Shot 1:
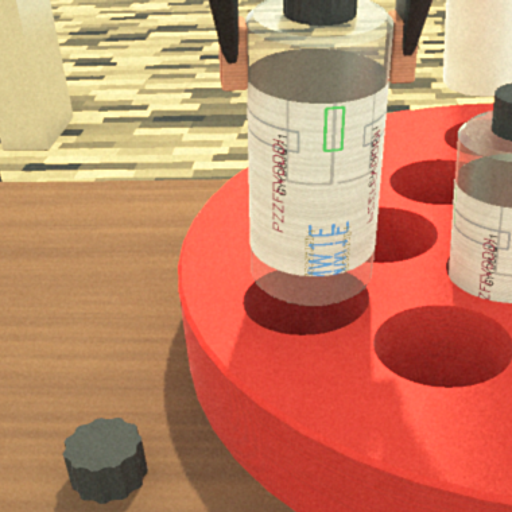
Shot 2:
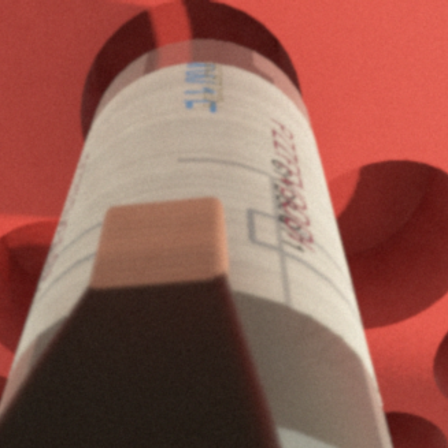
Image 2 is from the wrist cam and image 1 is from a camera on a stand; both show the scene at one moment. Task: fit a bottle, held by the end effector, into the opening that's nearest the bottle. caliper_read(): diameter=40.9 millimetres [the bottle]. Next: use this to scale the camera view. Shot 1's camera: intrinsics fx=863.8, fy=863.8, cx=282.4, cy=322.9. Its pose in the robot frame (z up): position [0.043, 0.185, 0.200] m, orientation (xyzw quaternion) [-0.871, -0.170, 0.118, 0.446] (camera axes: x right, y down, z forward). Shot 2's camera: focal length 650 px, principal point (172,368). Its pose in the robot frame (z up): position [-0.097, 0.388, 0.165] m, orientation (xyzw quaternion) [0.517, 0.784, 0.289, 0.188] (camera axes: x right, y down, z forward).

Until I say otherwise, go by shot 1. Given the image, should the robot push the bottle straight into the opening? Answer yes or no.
No. Tilt the bottle's rear end 3° left and 3° away from the camera, pivoting on its leading end. Move the bottle 2 mm left and 2 mm toward the camera. Then slide it straight in.
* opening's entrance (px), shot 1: (305,298)
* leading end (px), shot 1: (311,273)
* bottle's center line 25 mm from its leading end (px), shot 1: (313,208)
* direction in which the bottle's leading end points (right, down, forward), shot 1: [-0.01, 0.79, 0.62]
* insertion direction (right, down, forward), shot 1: [0.05, 0.82, 0.57]
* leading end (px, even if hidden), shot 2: (200,152)
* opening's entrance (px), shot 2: (191,123)
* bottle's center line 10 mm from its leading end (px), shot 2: (199,178)
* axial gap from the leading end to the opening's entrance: 9 mm
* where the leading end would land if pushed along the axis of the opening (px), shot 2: (199,134)
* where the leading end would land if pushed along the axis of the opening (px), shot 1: (312,295)
